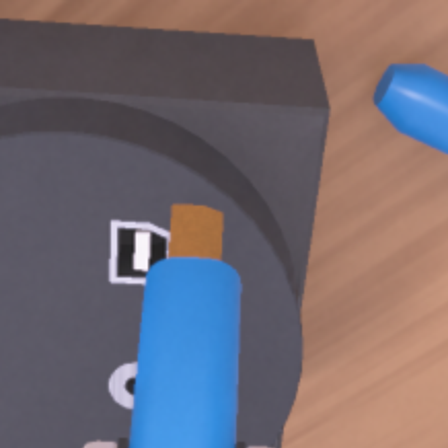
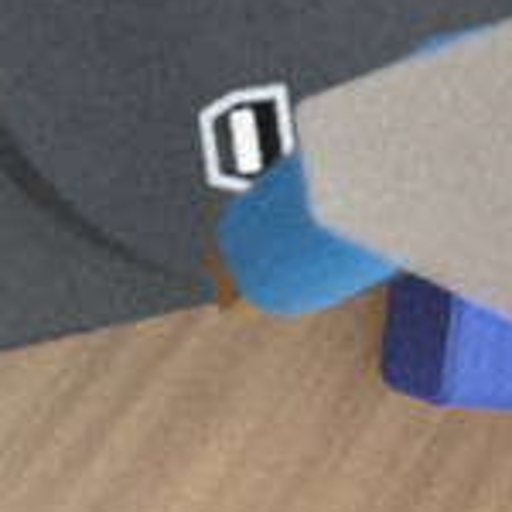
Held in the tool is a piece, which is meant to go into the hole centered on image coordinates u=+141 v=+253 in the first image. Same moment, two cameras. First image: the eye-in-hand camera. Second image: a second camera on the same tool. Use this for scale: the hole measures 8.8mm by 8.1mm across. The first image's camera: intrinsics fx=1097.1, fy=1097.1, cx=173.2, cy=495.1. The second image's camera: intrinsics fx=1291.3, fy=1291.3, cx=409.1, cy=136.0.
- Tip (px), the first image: (197, 225)
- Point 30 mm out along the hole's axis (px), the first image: (131, 351)
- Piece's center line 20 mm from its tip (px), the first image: (190, 329)
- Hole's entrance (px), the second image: (248, 141)
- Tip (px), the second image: (245, 277)
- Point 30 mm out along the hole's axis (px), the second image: (383, 141)
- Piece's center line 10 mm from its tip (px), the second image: (283, 252)
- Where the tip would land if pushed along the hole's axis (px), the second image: (193, 264)
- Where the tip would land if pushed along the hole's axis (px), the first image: (198, 186)
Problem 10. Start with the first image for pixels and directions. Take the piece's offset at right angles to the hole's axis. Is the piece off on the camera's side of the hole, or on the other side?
the camera's side
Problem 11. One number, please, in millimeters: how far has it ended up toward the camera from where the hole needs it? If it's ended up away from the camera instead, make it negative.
+12 mm
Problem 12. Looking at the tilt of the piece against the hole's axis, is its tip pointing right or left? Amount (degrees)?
1° right
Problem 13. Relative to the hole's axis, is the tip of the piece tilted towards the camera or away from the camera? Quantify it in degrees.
18° towards
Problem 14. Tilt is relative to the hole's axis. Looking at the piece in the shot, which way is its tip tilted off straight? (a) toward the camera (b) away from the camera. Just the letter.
a
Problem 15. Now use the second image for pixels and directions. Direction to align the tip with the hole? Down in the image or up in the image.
Up
